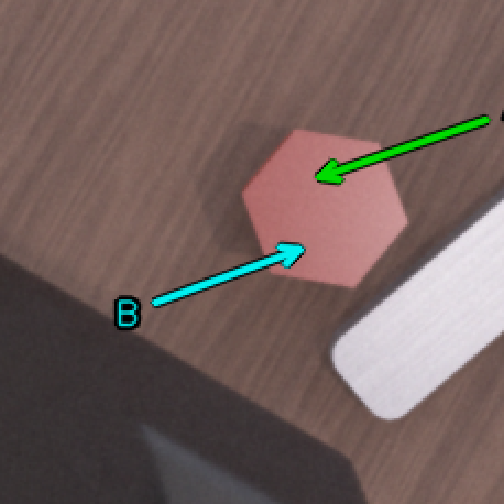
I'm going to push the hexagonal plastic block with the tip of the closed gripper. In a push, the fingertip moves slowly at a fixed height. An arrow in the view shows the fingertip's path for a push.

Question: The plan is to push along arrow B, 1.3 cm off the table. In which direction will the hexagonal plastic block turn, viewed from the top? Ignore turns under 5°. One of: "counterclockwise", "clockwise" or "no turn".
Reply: counterclockwise
